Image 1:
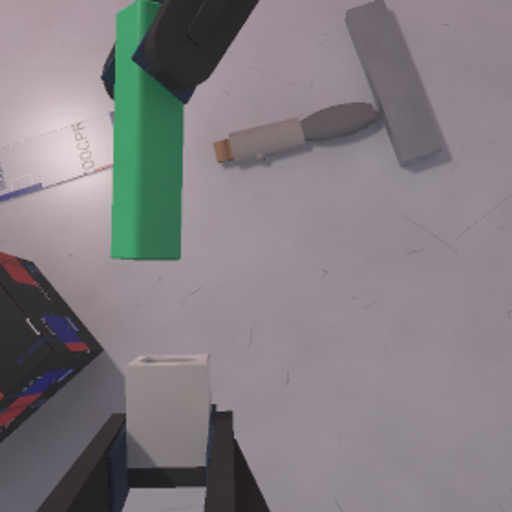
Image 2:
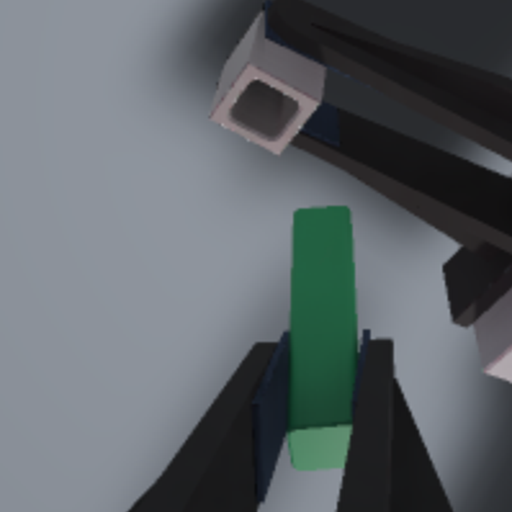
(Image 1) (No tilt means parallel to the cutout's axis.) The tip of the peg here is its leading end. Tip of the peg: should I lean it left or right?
Right.

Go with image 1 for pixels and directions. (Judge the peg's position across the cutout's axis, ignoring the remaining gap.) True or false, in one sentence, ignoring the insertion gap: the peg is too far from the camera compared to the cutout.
False, it is not too far from the camera.

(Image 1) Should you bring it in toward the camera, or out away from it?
Out away from it

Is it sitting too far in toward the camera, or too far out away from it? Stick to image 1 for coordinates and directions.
Too far in toward the camera

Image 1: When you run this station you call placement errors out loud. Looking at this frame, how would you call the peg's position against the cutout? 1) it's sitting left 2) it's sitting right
1

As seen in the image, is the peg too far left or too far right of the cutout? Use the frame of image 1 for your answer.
Too far left

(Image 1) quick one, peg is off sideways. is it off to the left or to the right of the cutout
to the left

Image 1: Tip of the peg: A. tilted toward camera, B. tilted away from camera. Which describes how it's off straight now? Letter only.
B
